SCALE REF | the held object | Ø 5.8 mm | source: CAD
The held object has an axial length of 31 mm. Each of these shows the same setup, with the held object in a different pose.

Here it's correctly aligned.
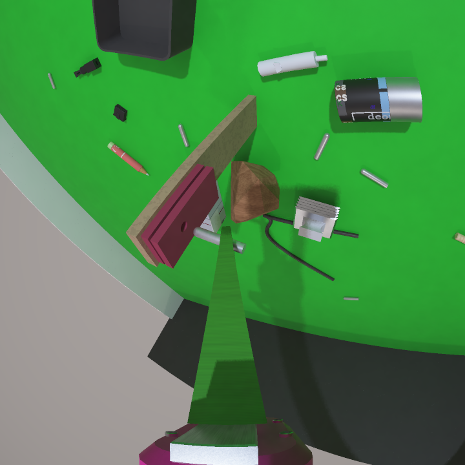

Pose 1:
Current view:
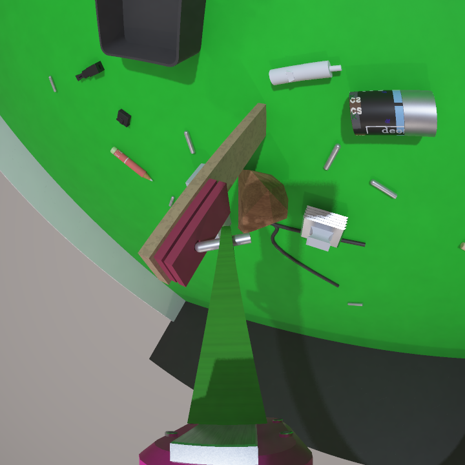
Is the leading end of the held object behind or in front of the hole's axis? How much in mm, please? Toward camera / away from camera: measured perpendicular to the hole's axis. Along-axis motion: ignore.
in front, 3 mm
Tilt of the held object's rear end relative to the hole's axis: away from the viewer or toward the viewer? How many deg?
away, 5.6 degrees
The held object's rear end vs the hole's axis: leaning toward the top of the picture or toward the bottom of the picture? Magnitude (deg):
up, 30.9 degrees
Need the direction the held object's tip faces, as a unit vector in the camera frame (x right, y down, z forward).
[-0.97, 0.19, 0.13]
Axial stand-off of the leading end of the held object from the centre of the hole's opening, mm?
1 mm

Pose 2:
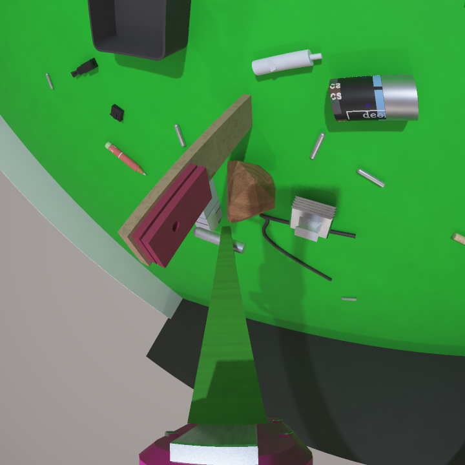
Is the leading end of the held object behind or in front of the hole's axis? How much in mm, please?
behind, 2 mm
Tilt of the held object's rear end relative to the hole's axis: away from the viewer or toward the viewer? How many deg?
0.0 degrees
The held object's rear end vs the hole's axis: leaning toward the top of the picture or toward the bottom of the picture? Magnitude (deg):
up, 0.1 degrees
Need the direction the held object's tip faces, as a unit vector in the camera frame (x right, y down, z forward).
[-0.90, -0.32, 0.31]
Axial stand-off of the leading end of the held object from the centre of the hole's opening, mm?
11 mm

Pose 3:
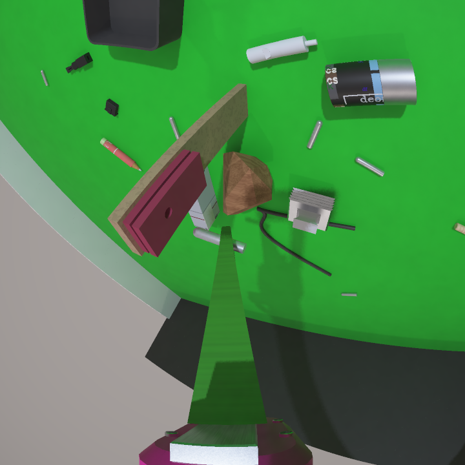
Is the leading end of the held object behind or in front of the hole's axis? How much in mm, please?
behind, 10 mm
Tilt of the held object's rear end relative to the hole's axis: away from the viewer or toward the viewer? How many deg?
away, 1.5 degrees
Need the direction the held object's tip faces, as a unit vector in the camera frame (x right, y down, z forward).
[-0.91, -0.31, 0.27]
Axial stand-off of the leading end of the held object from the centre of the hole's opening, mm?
14 mm

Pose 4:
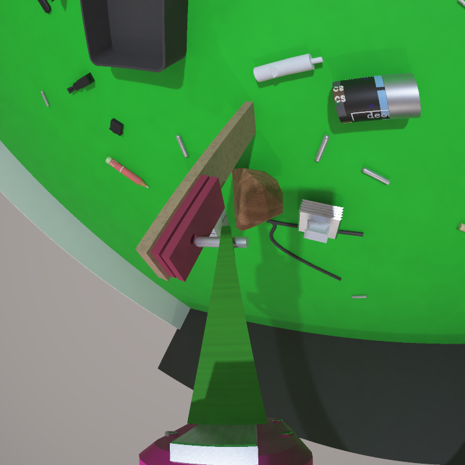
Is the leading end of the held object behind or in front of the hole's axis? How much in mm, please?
in front, 1 mm
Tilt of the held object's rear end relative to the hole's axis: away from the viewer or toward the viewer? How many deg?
toward, 2.9 degrees
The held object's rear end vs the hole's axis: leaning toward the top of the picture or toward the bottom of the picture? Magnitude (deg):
up, 14.1 degrees
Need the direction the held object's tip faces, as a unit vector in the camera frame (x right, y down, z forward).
[-0.94, 0.00, 0.33]
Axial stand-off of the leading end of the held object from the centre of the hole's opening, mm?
2 mm

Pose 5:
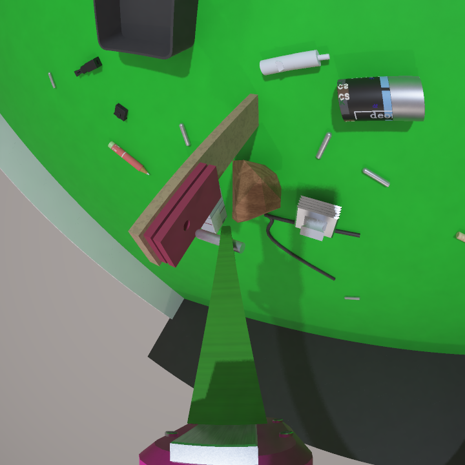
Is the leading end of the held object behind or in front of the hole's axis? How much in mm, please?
behind, 4 mm
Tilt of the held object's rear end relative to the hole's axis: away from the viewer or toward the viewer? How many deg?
toward, 9.9 degrees
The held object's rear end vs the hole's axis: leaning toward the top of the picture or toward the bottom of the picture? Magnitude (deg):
up, 1.4 degrees
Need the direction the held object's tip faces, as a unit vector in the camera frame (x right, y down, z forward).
[-0.85, -0.26, 0.46]
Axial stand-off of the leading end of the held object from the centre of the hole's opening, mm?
5 mm
